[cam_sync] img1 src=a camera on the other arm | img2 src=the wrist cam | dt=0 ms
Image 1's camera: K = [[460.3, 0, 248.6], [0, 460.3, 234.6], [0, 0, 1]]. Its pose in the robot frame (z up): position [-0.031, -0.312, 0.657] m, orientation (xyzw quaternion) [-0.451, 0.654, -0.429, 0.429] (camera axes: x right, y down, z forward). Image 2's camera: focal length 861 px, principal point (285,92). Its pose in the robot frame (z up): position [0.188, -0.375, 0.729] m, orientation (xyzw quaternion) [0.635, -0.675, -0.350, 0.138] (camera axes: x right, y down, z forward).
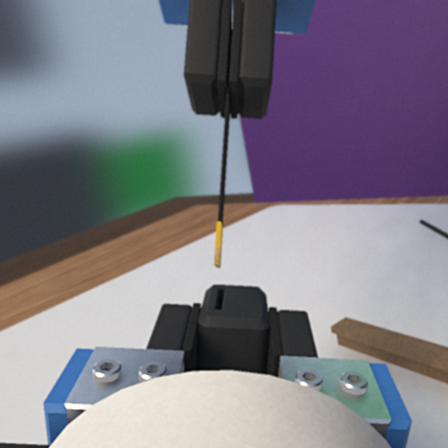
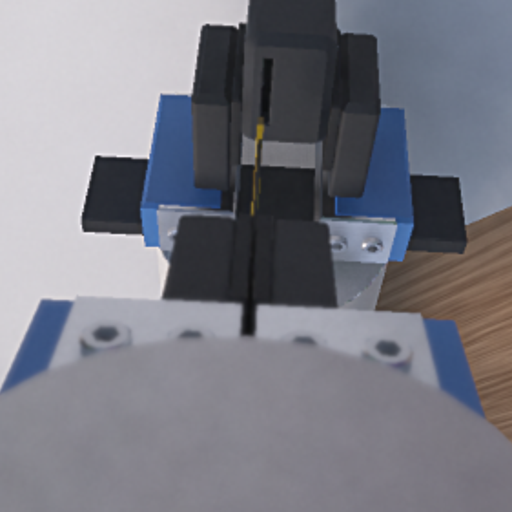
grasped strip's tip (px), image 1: (217,266)
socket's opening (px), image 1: (220,297)
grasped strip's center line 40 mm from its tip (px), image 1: (227,111)
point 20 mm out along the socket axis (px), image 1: (223,224)
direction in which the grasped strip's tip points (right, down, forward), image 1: [-0.06, 0.99, -0.12]
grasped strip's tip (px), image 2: (258,155)
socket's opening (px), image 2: (266,92)
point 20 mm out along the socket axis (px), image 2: (262,166)
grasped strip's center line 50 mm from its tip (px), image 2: (249,312)
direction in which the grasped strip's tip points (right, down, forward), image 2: [0.00, -0.35, 0.94]
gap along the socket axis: 10.6 mm
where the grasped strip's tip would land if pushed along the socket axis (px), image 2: (260,118)
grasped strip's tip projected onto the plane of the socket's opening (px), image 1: (215,306)
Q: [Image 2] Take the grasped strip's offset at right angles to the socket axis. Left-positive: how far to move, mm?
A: -0.8 mm
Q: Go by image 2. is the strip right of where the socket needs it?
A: no
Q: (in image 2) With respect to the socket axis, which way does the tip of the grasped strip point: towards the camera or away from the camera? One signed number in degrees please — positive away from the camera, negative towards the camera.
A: +19
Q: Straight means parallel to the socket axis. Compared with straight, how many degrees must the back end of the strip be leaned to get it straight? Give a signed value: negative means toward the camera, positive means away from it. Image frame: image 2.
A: +19°
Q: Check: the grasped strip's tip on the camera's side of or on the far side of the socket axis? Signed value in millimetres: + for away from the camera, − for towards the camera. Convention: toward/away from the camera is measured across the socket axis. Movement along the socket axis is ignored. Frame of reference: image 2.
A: +6.7
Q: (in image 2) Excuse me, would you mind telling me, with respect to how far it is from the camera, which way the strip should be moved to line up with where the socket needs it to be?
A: Nearer the camera
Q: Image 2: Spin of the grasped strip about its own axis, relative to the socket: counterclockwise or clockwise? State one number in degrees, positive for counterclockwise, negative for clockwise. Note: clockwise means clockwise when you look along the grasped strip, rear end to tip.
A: 0
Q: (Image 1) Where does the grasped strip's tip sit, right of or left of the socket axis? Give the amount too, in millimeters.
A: left, 1.1 mm
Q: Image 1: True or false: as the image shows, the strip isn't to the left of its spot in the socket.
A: False
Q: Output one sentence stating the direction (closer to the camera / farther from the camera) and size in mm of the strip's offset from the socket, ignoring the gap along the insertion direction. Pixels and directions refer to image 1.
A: The strip is 6.6 mm closer to the camera.
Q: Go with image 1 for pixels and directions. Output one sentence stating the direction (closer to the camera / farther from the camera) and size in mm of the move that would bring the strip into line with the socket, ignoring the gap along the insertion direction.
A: Move it 6.6 mm farther from the camera.
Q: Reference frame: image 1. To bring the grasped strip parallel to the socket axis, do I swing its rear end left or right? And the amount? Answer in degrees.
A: left, 1 degree
